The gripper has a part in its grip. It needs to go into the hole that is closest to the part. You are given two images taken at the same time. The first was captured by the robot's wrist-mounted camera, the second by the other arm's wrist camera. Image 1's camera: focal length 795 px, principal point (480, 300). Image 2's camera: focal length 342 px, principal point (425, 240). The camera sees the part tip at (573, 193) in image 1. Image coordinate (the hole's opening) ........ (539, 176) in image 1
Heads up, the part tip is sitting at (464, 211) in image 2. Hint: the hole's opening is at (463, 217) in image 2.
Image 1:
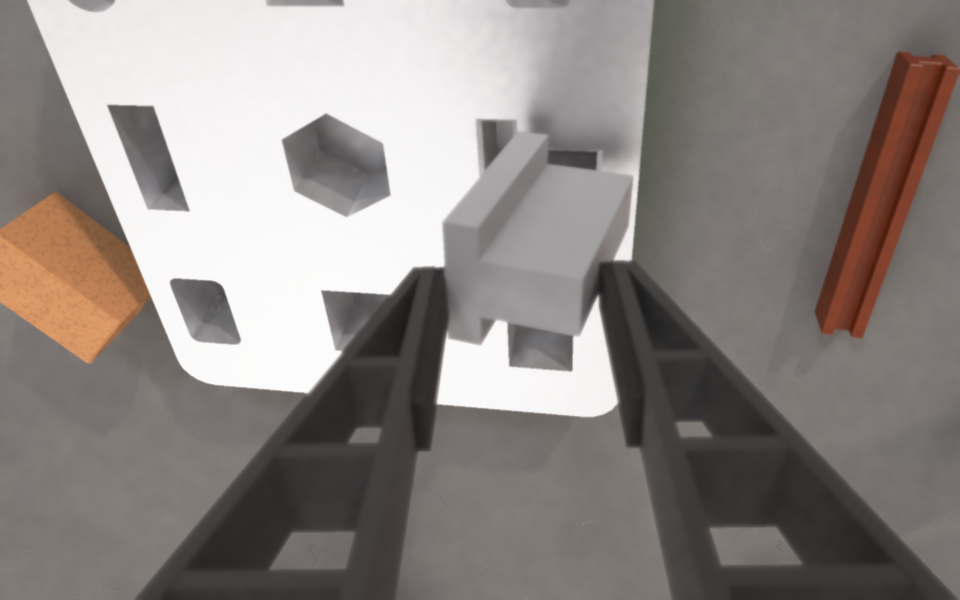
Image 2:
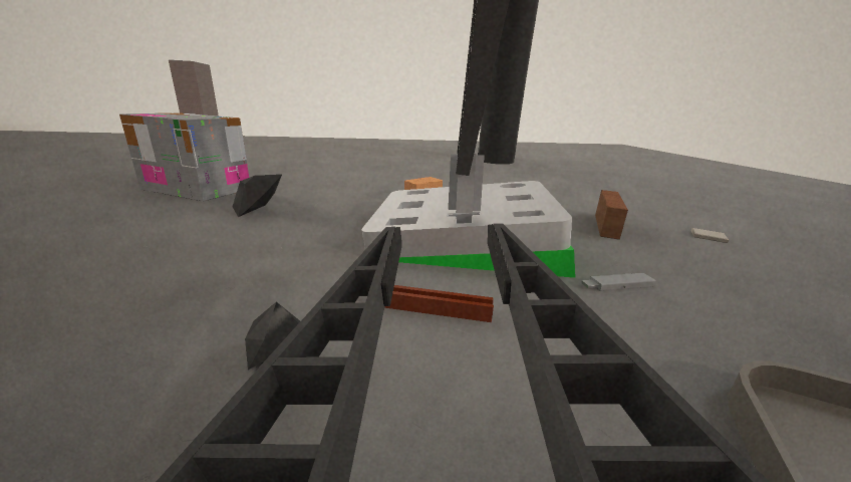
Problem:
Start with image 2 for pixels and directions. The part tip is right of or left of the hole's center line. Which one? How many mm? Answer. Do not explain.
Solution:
Right, 1 mm
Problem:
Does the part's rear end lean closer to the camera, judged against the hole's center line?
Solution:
No
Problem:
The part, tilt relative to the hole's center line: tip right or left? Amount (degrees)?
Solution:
Left, 7 deg
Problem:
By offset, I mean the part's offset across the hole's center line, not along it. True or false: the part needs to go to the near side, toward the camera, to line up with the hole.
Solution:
False
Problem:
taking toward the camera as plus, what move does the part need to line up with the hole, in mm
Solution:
-7 mm
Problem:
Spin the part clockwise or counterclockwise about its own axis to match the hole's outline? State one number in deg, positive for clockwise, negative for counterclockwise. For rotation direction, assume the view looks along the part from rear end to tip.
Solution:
0
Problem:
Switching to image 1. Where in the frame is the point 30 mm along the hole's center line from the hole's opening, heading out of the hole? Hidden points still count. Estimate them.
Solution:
(520, 269)
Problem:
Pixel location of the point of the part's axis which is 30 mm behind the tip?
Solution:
(524, 273)
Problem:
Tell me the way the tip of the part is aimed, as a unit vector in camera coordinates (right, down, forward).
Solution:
[0.35, -0.53, 0.77]
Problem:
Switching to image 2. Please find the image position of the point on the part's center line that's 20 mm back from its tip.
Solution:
(465, 180)
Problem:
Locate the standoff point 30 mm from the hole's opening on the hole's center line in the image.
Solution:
(461, 174)
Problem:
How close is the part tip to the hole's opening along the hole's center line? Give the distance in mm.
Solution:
7 mm
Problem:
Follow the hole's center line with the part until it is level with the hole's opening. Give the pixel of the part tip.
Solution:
(464, 220)
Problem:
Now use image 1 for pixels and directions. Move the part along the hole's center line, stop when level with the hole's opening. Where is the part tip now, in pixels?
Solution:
(576, 174)
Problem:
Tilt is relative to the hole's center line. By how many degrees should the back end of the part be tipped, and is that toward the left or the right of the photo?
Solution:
12°, toward the right.
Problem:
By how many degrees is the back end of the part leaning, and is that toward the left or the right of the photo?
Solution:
12°, toward the left.
